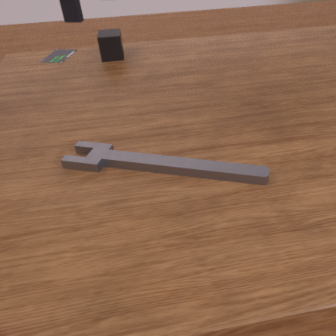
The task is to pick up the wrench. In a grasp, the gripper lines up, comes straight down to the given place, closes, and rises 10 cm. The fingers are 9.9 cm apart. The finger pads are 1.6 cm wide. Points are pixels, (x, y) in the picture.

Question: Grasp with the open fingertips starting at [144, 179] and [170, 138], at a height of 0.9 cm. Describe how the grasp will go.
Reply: It's held firmly, and lifts cleanly.
